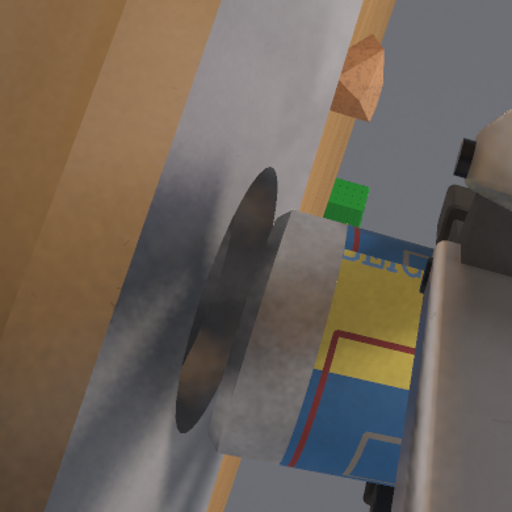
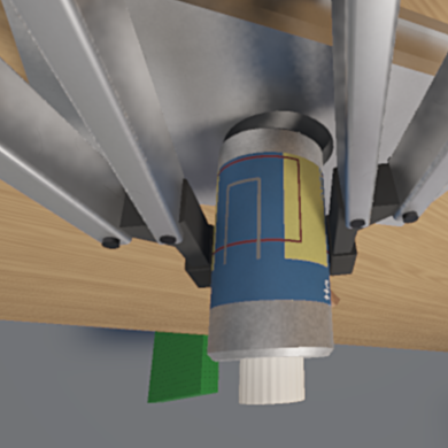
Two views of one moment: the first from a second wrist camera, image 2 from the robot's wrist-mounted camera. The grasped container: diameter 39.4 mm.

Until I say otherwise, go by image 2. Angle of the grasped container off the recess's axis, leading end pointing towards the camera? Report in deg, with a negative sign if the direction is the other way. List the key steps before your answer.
Leading end at [271, 154]
50 mm back along its center line: [271, 282]
If it were straight, that would be at [276, 277]
The difference has a component of 4.8 px away from the camera
At about 0.96 px/mm, that's 4.8 / 0.96 = 5.0 mm
Its back end leans asin(5.0 / 50) = 6° that way, so its leading end points towards the camera
Final answer: 6
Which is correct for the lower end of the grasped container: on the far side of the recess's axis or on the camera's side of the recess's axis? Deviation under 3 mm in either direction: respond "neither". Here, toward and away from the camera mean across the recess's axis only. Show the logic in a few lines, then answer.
Image 2: leading end at [271, 154], recess at [279, 150]
Image 1: leading end at [245, 321], recess at [234, 294]
Let g be the gap along the axis, d the offset away from image 2's camera, and s the offset to the right in image 2
s ≈ -3.2 mm
In image 2 it looks 1.3 mm out along the axis: 0.79 g + 0.61 d + 0.01 s = 1.3
In image 1 it looks 3.0 mm out along the axis: 0.98 g + 0.16 d - 0.07 s = 3.0
Solving: g = 3.1 mm, d = -1.9 mm
Final answer: neither
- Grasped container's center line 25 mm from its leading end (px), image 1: [392, 356]
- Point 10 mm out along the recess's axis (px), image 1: [293, 309]
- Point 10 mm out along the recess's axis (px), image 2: [280, 171]
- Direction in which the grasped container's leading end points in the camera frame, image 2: [-0.04, -0.93, 0.37]
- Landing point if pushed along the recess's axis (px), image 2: [270, 147]
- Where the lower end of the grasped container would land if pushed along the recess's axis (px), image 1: [225, 316]
